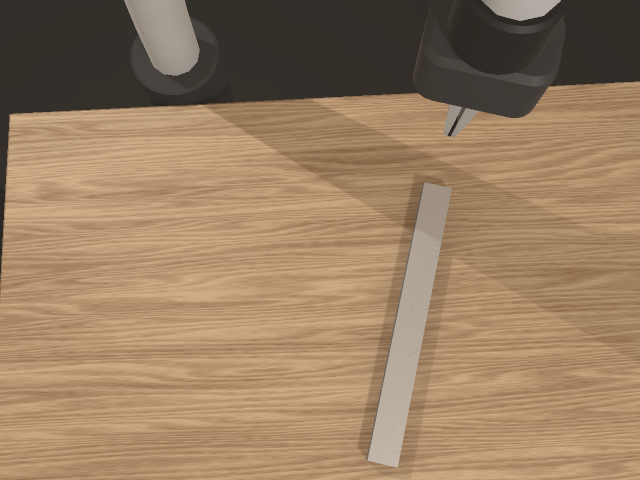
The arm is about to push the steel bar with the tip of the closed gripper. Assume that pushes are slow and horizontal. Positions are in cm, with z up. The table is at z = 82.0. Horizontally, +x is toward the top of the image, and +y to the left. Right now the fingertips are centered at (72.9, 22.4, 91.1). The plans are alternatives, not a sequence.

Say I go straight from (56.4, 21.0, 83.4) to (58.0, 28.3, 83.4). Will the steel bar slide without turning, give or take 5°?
No.

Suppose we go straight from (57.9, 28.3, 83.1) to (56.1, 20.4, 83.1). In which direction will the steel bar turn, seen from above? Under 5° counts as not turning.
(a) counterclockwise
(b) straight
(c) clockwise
a

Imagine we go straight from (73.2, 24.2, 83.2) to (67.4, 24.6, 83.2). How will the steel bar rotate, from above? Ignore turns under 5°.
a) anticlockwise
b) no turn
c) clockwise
b
